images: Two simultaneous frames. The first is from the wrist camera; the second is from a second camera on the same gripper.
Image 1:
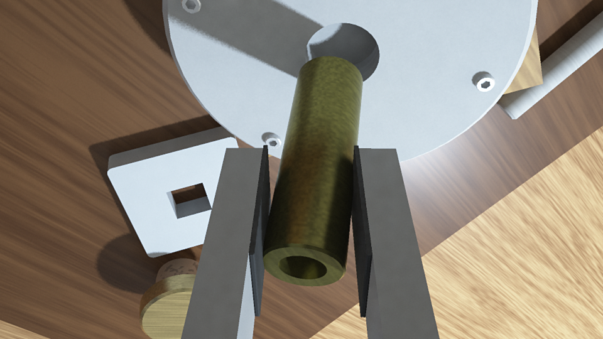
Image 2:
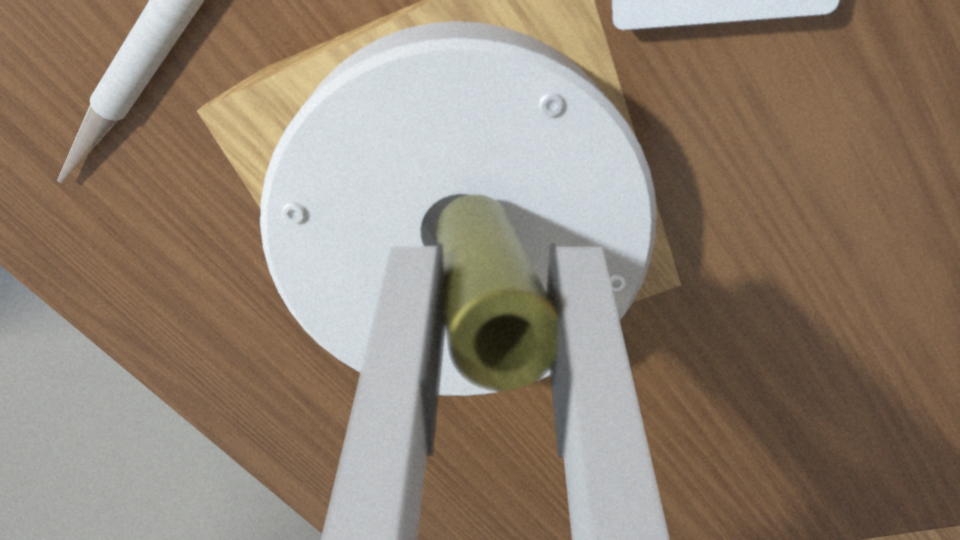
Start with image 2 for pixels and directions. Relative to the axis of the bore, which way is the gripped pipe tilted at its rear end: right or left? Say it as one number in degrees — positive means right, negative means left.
4
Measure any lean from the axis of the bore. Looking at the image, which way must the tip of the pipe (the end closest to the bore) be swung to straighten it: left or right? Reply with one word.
right
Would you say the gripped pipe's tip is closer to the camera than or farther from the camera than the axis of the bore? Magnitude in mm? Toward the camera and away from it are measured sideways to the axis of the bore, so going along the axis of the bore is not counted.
Closer, 3 mm
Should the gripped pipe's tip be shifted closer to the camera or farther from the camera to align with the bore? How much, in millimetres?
Farther, 3 mm
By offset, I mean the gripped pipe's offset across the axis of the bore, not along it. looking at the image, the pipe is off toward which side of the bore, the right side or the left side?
the right side
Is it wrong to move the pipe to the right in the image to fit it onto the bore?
Yes
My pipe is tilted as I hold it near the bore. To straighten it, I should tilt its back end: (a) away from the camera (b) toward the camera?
a
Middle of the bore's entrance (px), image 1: (342, 56)
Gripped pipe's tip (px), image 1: (330, 81)
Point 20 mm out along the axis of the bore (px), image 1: (340, 103)
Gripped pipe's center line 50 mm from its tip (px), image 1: (304, 255)
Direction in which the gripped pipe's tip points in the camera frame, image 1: [0.13, -0.78, 0.61]
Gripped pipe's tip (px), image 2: (474, 231)
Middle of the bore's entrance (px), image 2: (461, 232)
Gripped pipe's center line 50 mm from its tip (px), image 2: (503, 334)
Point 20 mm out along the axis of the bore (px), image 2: (462, 275)
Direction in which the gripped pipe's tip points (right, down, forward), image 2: [-0.10, -0.37, 0.92]
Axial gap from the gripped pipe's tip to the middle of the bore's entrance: 7 mm
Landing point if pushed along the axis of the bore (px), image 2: (473, 218)
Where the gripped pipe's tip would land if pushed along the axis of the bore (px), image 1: (331, 67)
